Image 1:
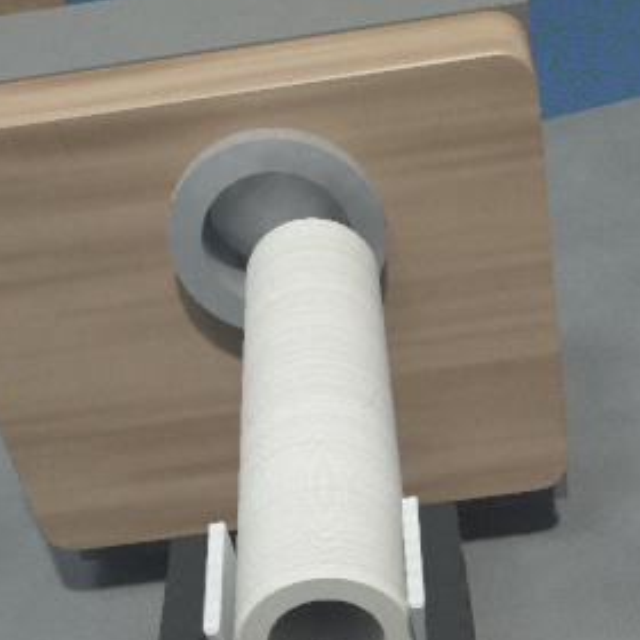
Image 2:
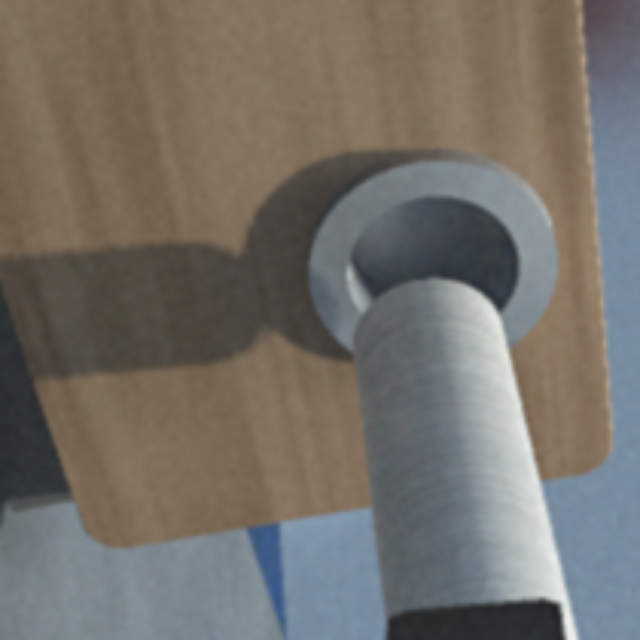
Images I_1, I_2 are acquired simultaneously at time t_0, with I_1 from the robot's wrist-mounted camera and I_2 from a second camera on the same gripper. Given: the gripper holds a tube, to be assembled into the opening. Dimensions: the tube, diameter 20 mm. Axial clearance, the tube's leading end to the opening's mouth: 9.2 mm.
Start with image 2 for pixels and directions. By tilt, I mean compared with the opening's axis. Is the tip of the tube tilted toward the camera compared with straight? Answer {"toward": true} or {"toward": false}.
{"toward": true}
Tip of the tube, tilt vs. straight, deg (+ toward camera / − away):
2°
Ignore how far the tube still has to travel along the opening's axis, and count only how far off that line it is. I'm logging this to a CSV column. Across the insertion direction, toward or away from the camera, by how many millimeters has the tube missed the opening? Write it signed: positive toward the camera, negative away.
-5
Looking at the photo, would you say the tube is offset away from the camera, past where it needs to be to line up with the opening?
Yes
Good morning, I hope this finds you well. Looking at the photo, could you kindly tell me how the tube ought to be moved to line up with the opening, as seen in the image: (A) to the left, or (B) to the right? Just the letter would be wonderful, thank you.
B
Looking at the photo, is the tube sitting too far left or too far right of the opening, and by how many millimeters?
Too far left, 2 mm
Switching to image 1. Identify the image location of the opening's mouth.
(277, 241)
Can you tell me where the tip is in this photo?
(312, 279)
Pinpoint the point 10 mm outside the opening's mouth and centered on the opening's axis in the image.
(275, 275)
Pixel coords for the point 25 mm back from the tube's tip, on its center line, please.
(316, 368)
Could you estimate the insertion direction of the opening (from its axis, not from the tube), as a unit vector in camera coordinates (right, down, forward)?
[-0.04, -0.67, 0.74]
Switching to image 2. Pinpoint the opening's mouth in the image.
(434, 271)
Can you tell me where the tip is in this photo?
(427, 342)
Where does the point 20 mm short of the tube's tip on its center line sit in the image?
(444, 434)
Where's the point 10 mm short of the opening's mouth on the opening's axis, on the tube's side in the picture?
(439, 310)
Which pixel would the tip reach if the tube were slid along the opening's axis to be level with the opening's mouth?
(423, 306)
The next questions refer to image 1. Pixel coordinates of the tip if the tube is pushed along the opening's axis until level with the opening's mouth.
(313, 249)
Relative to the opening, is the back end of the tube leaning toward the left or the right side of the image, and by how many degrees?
Toward the right side, 2 degrees
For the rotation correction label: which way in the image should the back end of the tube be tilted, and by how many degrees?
Left, 2°
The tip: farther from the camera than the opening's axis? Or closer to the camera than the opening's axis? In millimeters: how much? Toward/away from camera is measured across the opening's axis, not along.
1 mm farther
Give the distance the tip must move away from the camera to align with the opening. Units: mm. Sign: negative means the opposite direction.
-1
